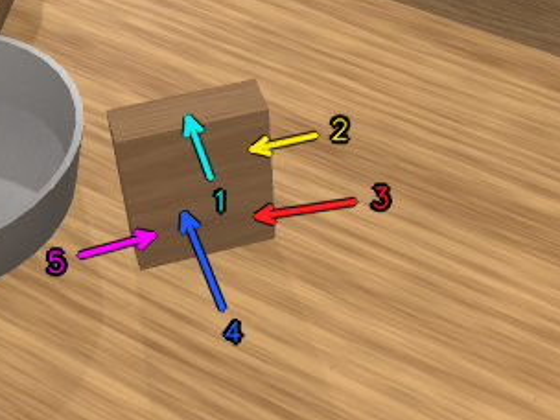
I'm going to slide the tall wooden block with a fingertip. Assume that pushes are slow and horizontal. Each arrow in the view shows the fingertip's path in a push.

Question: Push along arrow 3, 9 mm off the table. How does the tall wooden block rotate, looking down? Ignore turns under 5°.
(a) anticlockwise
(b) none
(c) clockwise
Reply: b
